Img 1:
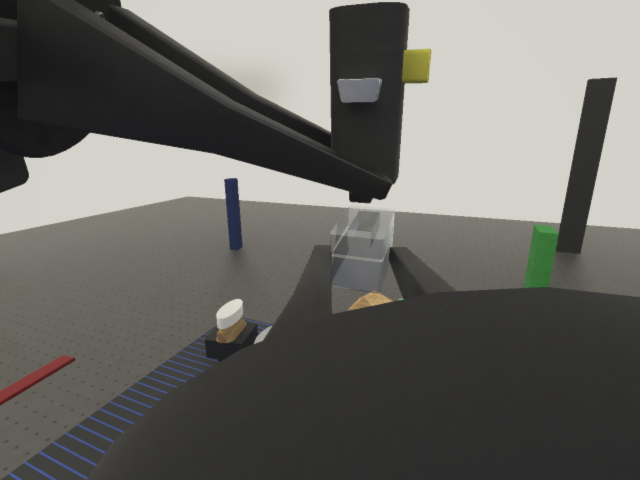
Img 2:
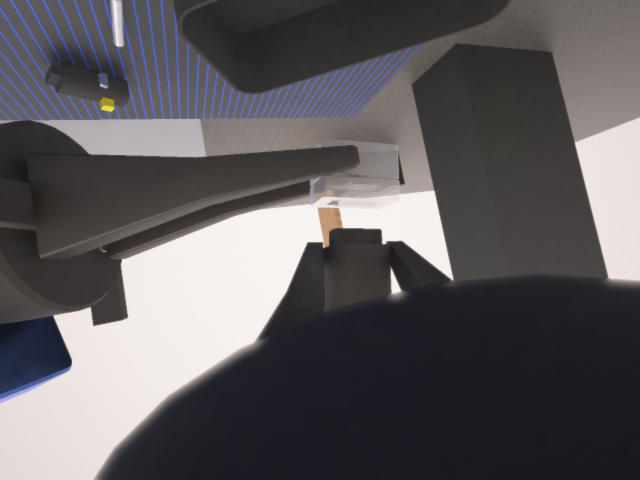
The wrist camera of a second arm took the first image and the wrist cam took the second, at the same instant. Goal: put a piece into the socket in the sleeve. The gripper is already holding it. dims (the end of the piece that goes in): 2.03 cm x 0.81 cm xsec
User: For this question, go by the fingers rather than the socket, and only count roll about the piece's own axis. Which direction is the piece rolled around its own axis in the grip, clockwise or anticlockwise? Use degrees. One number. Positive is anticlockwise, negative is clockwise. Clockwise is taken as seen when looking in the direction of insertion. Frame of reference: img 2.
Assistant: -16.1
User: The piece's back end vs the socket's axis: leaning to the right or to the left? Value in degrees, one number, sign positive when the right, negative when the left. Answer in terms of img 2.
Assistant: 0.3
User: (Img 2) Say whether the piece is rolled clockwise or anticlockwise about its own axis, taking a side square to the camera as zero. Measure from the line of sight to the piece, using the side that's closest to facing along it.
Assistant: clockwise
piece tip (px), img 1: (365,195)
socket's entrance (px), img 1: (364,220)
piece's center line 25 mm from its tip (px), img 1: (366,129)
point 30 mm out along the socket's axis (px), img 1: (366,145)
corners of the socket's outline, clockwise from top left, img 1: (359,210), (380,212), (370,232), (347,229)
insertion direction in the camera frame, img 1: [0.03, 0.90, 0.43]
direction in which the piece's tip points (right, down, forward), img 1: [0.03, 0.90, 0.42]
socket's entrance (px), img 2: (353,203)
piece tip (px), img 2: (355,229)
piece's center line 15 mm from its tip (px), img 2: (356,265)
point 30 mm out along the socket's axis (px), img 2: (356,276)
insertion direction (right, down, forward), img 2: [-0.02, -1.00, 0.10]
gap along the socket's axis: 10.8 mm
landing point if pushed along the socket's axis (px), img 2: (354,203)
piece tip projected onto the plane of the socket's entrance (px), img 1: (364,220)
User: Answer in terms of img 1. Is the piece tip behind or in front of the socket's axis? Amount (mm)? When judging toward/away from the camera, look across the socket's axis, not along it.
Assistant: 0.2 mm behind
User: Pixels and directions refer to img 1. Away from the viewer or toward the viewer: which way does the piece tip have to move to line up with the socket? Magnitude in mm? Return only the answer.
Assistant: 0.2 mm toward
